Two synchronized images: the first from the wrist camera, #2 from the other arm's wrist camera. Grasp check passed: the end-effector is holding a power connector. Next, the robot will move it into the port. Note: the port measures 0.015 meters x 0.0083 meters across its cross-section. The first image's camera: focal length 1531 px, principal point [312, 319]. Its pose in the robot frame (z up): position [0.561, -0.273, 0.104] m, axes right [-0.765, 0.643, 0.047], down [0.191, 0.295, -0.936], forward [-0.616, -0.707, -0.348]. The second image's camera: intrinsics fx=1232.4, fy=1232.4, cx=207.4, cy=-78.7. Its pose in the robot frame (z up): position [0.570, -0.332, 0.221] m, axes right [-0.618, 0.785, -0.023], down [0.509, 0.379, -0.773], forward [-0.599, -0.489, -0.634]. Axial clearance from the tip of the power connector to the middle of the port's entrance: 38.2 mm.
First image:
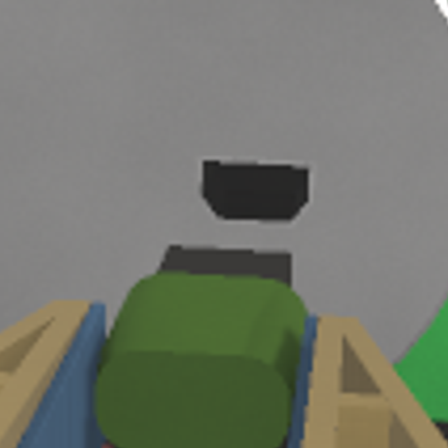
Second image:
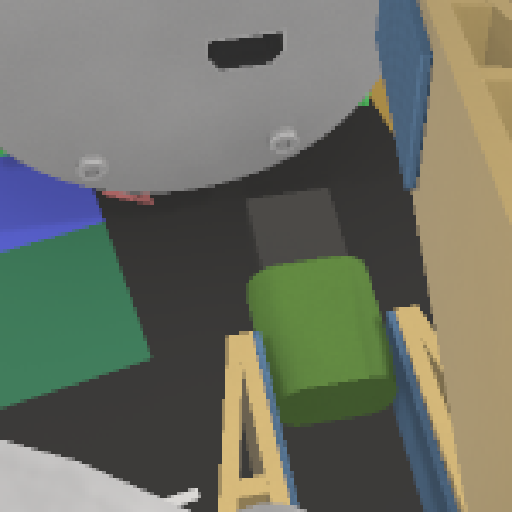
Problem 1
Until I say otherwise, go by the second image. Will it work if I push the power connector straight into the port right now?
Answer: Yes. It's lined up and straight, so push it straight in.

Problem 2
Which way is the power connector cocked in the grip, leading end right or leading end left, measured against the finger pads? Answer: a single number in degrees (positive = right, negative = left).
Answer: 0

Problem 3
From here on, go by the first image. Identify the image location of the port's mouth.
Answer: [255, 192]

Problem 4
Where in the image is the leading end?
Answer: [229, 279]

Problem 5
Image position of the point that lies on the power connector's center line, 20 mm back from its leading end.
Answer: [211, 341]

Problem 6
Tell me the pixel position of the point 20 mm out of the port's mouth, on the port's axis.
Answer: [242, 234]

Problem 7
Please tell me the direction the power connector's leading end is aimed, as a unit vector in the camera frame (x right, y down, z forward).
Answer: [0.04, -0.35, 0.94]

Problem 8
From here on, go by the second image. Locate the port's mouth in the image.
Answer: [246, 52]

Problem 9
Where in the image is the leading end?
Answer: [286, 206]

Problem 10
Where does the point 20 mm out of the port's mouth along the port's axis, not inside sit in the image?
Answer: [265, 127]

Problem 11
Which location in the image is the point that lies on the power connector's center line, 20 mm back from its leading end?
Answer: [312, 305]

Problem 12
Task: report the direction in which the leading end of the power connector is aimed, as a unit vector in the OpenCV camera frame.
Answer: [-0.16, -0.62, 0.76]

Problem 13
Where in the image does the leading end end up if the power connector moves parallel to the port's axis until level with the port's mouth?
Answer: [246, 51]

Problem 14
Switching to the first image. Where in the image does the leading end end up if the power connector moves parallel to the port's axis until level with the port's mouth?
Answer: [255, 191]
